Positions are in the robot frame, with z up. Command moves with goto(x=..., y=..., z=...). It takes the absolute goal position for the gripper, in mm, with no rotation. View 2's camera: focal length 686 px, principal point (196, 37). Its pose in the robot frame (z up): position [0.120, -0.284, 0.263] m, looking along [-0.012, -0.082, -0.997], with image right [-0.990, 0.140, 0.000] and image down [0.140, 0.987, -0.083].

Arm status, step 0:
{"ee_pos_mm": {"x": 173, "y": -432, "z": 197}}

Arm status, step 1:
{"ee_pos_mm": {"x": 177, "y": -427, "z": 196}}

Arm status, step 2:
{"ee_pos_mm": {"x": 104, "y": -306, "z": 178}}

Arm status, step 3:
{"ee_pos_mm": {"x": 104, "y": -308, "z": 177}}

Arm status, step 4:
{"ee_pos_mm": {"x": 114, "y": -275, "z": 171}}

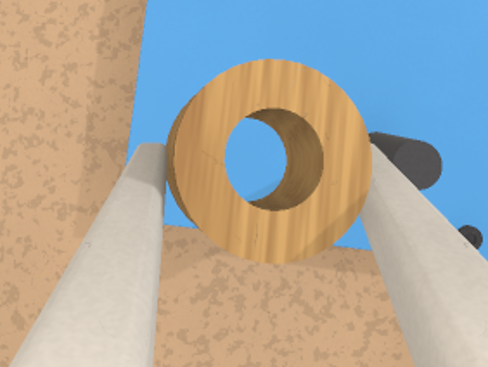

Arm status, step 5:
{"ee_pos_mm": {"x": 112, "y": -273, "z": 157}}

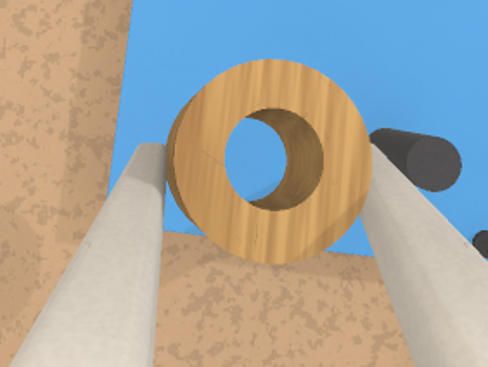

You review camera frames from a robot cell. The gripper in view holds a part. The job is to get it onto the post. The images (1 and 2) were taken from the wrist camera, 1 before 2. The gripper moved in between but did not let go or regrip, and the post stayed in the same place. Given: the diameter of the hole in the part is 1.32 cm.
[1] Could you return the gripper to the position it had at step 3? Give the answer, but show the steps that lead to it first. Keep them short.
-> Now at {"x": 112, "y": -273, "z": 157}
Move by {"x": -8, "y": -35, "z": 20}
x: 112 - 8 = 104
y: -273 - 35 = -308
z: 157 + 20 = 177
=> goto(x=104, y=-308, z=177)

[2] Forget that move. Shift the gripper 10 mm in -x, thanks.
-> goto(x=102, y=-273, z=157)
